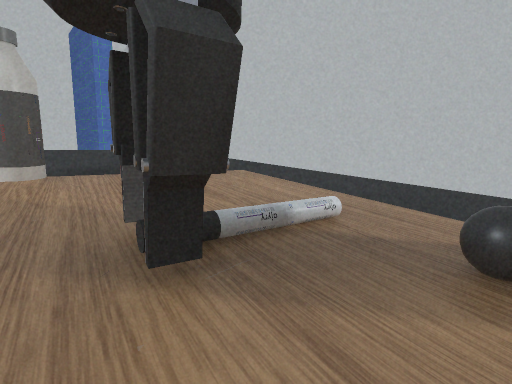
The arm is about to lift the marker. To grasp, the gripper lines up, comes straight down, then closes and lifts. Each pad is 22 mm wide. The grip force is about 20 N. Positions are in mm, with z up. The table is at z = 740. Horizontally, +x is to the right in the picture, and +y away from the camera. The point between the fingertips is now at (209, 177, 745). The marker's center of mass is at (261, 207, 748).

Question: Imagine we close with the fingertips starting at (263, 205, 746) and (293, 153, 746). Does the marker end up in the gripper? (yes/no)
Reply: no

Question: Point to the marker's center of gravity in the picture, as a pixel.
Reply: (257, 218)
